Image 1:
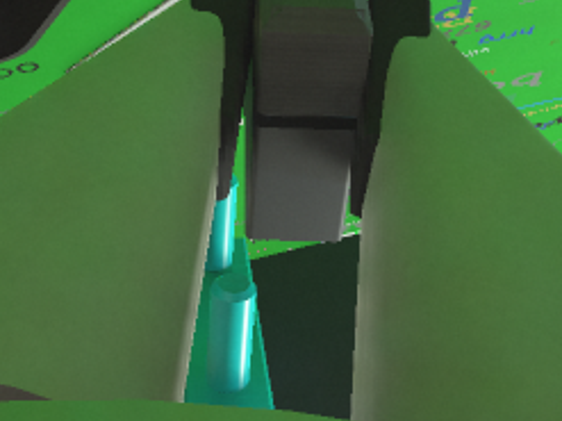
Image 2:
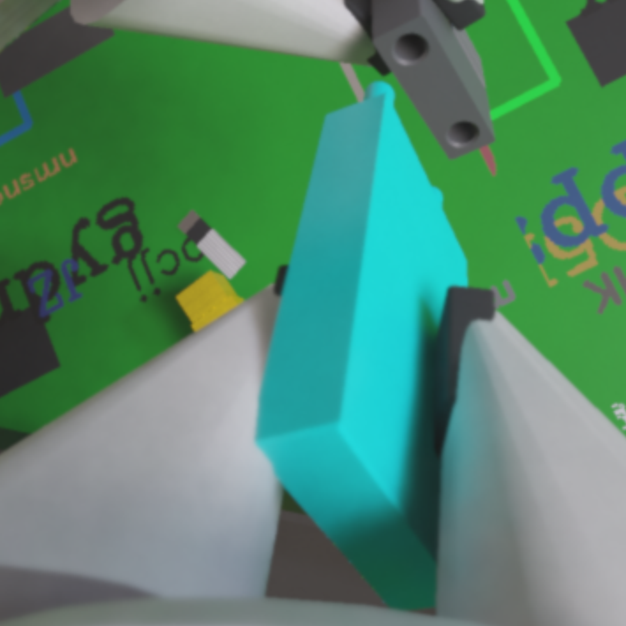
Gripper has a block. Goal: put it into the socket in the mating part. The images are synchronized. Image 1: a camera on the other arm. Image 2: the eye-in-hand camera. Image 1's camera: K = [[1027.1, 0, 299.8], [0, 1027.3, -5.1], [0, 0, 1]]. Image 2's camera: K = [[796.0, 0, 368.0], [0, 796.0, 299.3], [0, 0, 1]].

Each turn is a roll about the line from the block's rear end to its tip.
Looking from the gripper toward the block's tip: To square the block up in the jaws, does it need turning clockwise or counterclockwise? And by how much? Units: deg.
clockwise, 30°
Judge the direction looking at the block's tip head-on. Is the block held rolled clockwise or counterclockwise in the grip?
clockwise
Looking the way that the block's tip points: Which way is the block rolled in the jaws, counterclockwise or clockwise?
counterclockwise
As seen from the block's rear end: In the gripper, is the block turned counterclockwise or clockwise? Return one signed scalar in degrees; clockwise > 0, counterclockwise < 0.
-30
